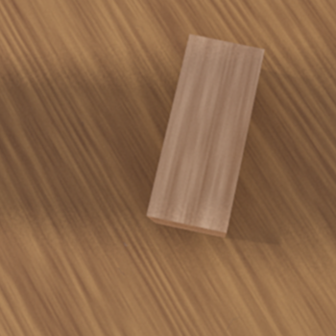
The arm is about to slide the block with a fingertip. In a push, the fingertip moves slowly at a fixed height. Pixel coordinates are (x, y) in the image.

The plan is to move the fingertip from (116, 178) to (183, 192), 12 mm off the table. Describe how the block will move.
It slides, and turns counterclockwise by about 25° (seen from above).
